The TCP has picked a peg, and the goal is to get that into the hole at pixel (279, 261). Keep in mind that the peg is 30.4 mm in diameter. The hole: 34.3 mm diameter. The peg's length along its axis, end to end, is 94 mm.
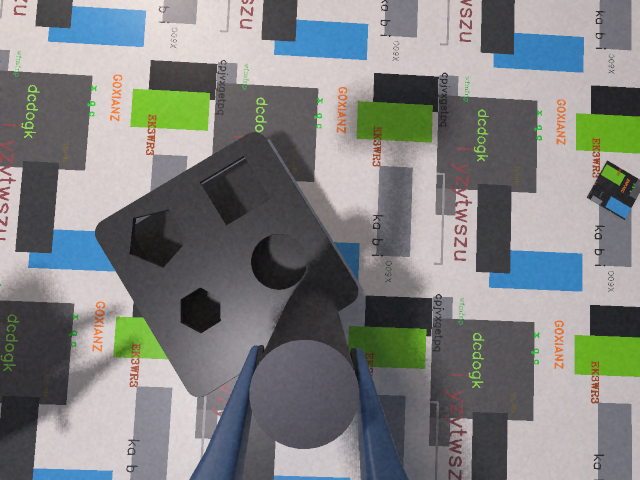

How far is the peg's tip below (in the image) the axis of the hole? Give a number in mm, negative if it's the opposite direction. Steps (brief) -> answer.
Tip at (311,312), hole at (279,261)
Gap along the axis ≈ 9.8 mm
Pushed straight in, it lands at (311,309)
Its miss has a component of 47.7 px down in the image
Scale that way ≈ 1.65 px/mm
Offset = 47.7 / 1.65 = 28.9 mm
So: 28.9
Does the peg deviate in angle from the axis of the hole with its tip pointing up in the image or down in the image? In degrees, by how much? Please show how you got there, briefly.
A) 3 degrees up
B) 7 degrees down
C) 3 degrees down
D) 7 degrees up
Tip at (311,312)
50 mm back along its center line: (308,341)
If it were straight, that would be at (310,334)
The difference has a component of 6.5 px down in the image
At about 2.42 px/mm, that's 6.5 / 2.42 = 2.7 mm
Its rear end leans asin(2.7 / 50) = 3° that way, so its tip points up in the image
So: A
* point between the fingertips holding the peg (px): (307,350)
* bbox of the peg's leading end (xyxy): [285, 286, 337, 338]
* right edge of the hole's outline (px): (307,261)
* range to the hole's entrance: 19.3 cm
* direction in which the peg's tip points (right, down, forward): [-0.01, -0.01, 1.00]
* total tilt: 3 degrees
